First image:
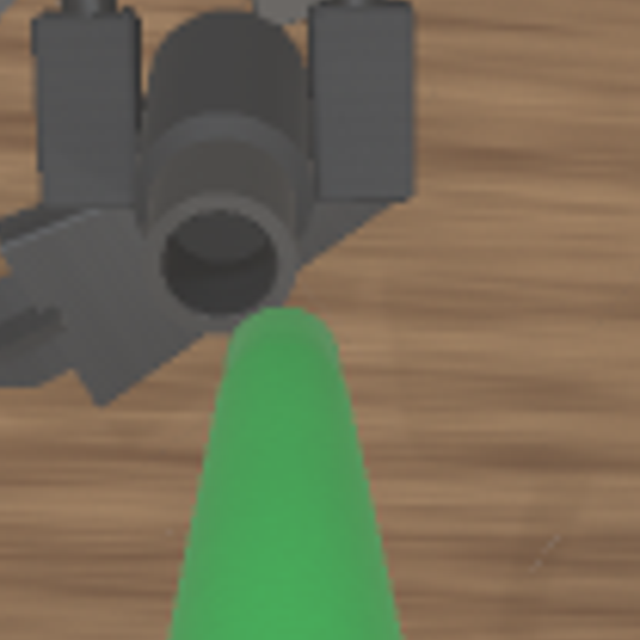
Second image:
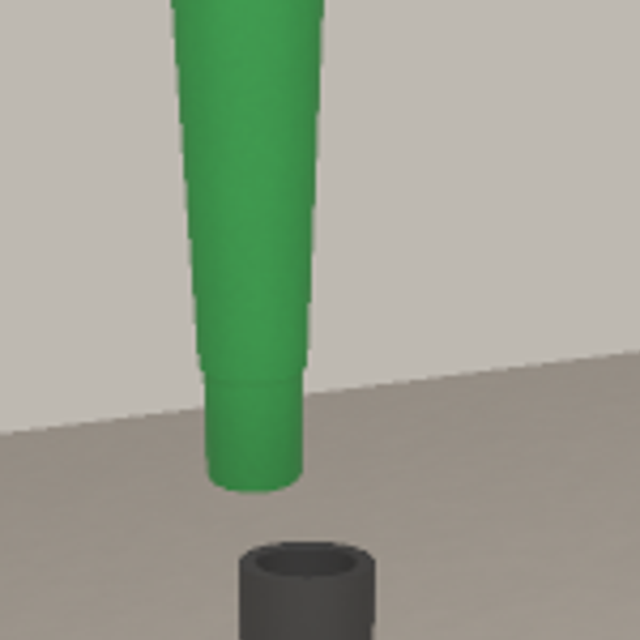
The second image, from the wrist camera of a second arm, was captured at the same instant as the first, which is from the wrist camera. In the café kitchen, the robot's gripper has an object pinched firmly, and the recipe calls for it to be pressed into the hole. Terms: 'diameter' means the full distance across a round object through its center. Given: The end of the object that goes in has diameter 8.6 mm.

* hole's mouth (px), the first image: (219, 265)
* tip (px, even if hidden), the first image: (282, 358)
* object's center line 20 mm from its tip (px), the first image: (283, 455)
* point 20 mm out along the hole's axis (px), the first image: (214, 385)
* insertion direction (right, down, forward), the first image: [0.03, -0.48, 0.88]
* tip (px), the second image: (254, 474)
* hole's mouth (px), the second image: (307, 560)
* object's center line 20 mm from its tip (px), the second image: (251, 255)
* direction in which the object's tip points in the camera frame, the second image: [0.00, 0.87, 0.49]
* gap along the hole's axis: 7 mm
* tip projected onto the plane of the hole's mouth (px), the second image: (255, 544)
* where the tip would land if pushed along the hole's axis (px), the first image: (282, 321)

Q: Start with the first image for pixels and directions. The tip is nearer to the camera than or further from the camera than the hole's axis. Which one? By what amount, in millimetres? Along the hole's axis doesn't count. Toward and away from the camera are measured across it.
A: further, 5 mm

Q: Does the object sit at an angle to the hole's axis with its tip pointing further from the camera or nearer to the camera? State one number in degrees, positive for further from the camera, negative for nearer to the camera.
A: 8.0

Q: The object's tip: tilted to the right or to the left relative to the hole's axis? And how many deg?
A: right, 0.4 deg

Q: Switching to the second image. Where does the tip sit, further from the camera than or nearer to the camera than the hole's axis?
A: further
